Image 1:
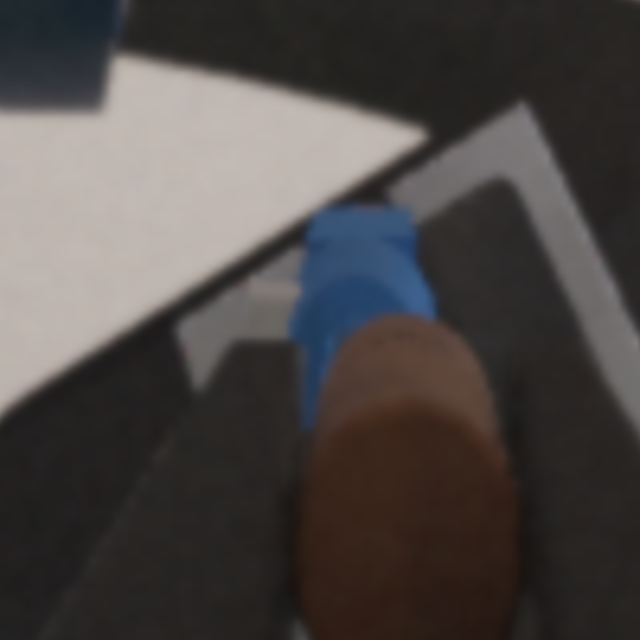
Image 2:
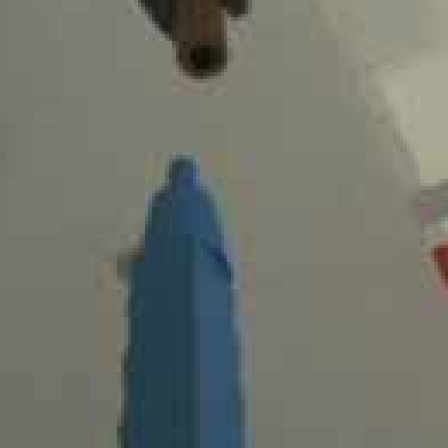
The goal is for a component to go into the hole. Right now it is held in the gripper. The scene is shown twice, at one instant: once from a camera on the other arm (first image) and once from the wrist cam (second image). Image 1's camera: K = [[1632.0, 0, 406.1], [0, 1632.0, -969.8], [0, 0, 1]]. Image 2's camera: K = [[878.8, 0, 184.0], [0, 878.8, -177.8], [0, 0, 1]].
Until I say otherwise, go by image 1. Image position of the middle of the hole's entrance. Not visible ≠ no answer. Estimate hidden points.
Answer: [403, 422]
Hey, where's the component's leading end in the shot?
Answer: [353, 374]
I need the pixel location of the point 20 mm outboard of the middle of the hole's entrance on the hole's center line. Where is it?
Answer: [402, 356]
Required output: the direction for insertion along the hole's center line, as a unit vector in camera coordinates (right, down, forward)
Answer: [0.01, -0.53, -0.85]
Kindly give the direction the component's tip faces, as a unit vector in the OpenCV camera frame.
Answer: [0.01, -0.53, -0.85]
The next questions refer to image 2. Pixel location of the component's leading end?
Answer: [182, 168]
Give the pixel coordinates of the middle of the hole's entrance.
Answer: [202, 58]
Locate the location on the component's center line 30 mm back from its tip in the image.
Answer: [184, 374]
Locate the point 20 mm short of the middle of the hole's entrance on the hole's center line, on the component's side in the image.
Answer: [206, 138]
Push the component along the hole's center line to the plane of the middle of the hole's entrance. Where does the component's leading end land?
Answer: [181, 57]
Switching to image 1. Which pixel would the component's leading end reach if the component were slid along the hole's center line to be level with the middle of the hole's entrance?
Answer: [341, 467]
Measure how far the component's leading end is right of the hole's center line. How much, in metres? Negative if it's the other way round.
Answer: -0.0029
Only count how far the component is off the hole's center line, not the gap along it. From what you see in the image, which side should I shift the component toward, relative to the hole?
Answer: The right
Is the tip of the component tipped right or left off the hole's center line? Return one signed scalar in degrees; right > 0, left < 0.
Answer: 0.0
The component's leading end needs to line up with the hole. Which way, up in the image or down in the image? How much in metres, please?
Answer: up, 0.0016 m
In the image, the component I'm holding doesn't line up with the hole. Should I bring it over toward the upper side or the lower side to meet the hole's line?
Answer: upper
